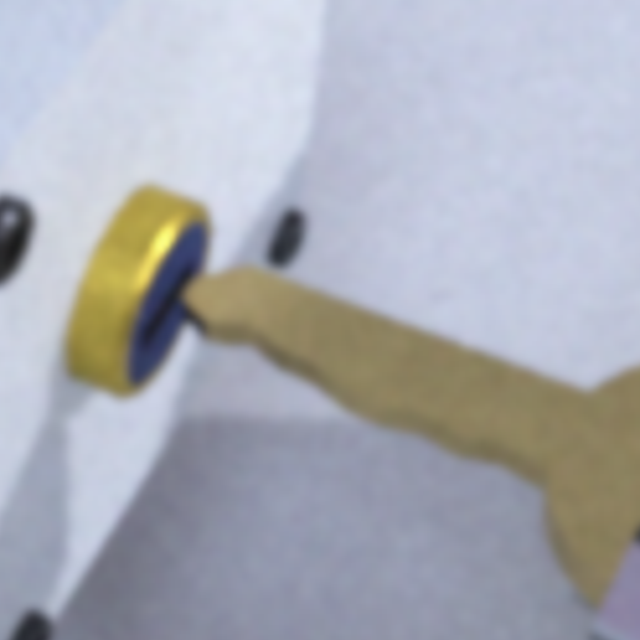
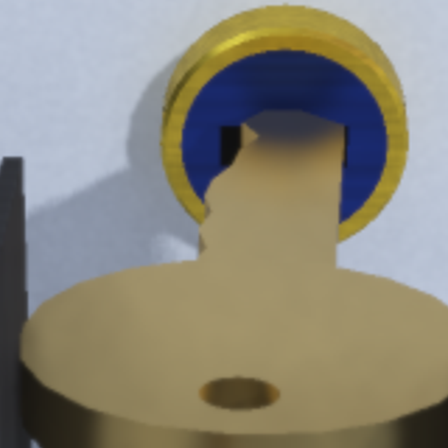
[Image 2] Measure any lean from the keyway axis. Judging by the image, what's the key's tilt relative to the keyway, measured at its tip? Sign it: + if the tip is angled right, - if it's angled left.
3°

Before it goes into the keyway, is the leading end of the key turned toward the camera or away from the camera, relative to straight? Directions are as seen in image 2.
away

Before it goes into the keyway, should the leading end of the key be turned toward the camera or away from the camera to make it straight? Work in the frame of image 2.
toward

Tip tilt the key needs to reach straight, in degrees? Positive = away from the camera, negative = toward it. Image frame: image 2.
-5°

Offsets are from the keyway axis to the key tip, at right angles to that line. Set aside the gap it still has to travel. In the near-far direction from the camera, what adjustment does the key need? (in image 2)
Move it farther from the camera.

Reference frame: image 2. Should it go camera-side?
No.

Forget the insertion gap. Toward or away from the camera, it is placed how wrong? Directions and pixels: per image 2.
Too much toward the camera
